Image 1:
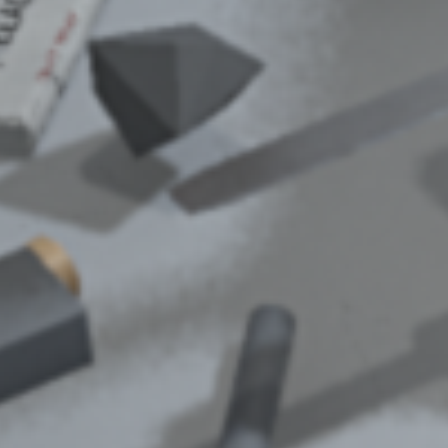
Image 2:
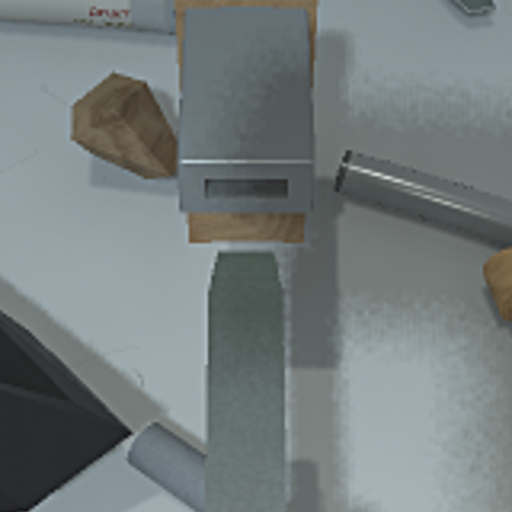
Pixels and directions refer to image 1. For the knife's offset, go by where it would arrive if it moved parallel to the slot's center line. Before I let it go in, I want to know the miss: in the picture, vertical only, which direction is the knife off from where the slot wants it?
Up
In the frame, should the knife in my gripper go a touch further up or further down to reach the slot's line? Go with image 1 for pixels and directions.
down
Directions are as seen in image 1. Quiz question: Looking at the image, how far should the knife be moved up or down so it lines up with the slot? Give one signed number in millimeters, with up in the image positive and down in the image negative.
-8.2 mm
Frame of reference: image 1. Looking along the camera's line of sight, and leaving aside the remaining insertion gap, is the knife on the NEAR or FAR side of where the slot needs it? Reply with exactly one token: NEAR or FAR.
NEAR
